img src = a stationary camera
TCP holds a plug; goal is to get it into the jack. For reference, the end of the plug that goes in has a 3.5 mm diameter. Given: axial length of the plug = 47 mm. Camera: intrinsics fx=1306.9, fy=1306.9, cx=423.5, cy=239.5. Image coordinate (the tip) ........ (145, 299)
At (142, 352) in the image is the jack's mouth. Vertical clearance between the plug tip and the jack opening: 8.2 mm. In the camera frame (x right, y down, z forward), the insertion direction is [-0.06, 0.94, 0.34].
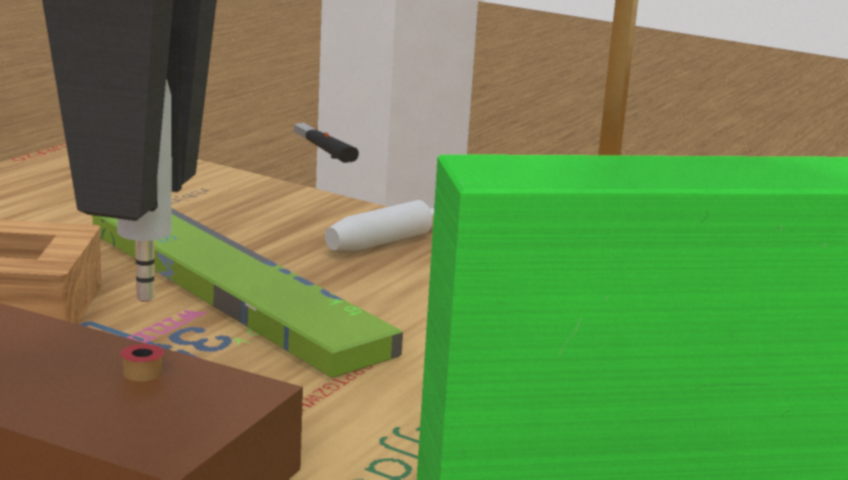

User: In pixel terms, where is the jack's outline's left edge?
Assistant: (131, 353)
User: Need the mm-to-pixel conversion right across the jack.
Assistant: 5.4
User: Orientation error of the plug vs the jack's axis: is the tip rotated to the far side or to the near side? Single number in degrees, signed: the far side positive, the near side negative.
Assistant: 0
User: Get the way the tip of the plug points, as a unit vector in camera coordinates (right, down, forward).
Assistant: [-0.06, 0.94, 0.34]
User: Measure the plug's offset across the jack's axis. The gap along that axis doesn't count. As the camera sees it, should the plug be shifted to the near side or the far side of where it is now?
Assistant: the near side
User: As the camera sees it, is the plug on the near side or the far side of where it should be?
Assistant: the far side
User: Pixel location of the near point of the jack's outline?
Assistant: (142, 357)
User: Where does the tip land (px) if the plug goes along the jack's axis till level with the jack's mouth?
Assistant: (146, 338)
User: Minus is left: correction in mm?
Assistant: -1 mm
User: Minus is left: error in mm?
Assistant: 1 mm
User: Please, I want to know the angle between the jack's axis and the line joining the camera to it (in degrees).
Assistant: 65 deg
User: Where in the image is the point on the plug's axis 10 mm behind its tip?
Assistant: (145, 251)
